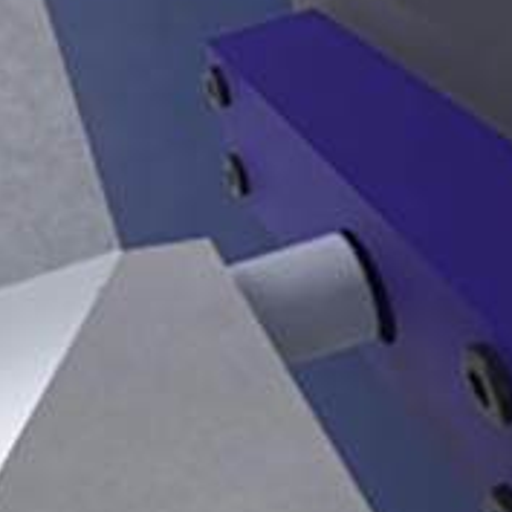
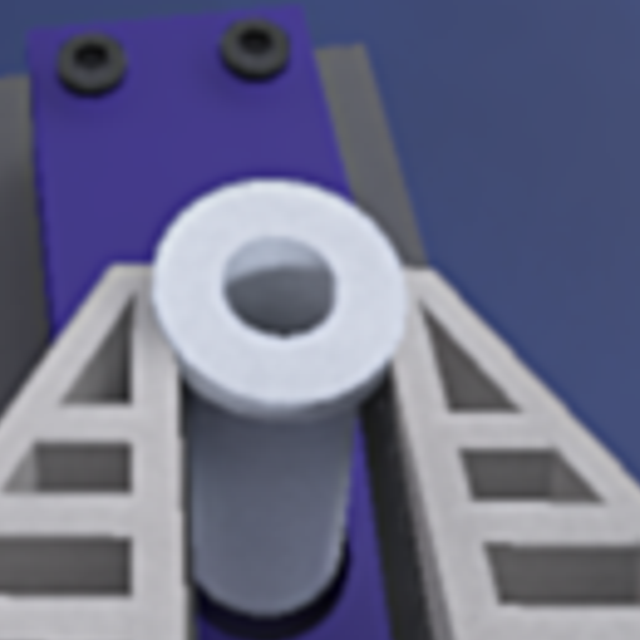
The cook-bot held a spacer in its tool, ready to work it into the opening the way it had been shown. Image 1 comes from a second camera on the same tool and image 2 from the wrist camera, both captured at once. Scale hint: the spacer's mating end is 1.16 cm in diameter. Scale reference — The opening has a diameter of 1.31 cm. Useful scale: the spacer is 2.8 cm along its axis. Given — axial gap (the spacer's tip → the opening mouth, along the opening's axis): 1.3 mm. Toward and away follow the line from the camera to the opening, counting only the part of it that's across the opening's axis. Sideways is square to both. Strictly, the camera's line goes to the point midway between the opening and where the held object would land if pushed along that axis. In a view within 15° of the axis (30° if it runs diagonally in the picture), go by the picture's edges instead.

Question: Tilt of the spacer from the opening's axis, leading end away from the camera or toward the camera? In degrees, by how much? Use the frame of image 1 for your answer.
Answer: 2 degrees toward
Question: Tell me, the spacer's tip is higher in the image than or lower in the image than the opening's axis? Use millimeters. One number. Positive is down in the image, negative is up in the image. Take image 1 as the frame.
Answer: -0.5
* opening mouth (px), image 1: [366, 285]
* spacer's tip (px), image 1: [353, 285]
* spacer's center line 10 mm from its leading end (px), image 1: [270, 312]
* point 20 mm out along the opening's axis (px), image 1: [200, 344]
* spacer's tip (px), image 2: [258, 529]
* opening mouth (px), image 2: [259, 548]
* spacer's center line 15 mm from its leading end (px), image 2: [269, 408]
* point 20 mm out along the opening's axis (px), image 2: [274, 396]
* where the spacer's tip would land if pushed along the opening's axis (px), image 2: [258, 538]
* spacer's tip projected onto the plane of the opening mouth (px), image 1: [363, 281]
